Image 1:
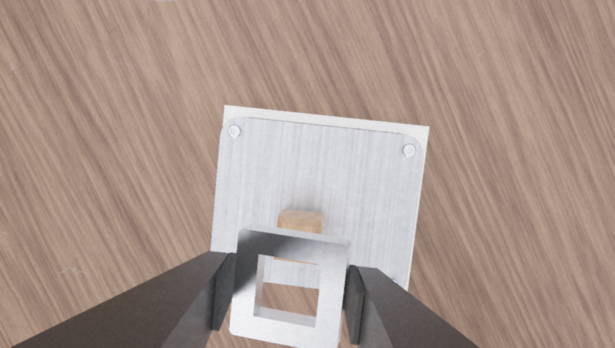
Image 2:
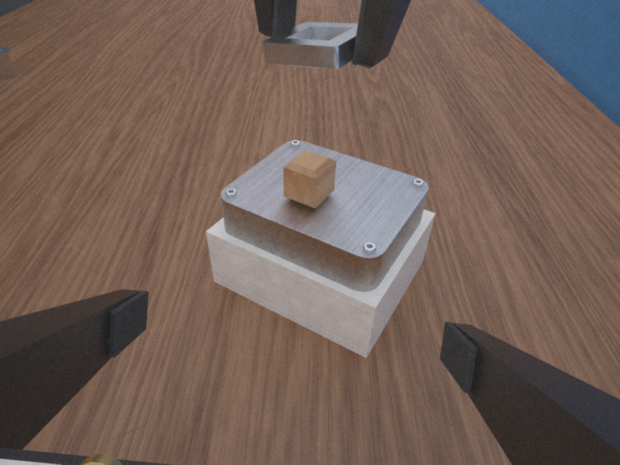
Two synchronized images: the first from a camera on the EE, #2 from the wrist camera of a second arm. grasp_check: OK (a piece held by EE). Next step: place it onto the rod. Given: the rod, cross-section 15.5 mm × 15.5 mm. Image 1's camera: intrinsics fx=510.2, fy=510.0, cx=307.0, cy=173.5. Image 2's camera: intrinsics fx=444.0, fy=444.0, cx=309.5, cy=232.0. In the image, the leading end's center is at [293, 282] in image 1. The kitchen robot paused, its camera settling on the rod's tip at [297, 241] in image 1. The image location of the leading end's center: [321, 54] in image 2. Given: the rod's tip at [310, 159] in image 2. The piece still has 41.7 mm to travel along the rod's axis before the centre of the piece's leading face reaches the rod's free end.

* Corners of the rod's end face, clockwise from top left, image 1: [282, 223], [315, 227], [312, 260], [278, 256]
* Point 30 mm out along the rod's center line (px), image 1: [287, 267]
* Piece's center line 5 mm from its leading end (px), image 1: [288, 288]
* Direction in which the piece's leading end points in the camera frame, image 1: [0.21, -0.10, 0.97]
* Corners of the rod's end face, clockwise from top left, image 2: [290, 162], [305, 149], [329, 157], [315, 170]
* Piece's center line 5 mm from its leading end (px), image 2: [319, 38]
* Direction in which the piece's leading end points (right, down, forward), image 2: [0.09, 0.80, 0.59]
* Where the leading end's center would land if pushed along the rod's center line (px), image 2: [316, 162]
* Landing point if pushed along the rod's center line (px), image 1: [305, 243]
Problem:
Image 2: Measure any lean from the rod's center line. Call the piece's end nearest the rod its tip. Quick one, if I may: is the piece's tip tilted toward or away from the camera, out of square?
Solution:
Toward
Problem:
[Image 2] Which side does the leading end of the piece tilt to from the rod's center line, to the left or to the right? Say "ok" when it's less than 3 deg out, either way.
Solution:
Right
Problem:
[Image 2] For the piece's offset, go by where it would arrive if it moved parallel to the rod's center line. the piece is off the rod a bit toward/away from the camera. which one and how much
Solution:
toward, 1.6 mm
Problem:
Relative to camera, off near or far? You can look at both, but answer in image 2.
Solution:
Near
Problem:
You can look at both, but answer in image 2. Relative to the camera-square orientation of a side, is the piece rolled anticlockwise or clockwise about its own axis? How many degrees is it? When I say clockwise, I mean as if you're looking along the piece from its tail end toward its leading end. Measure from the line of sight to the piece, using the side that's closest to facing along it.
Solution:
Clockwise, 31 deg
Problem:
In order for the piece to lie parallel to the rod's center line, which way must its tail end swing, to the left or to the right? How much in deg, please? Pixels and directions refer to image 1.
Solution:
Right, 8 deg
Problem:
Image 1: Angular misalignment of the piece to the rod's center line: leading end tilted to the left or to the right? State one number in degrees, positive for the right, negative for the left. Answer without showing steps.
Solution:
8
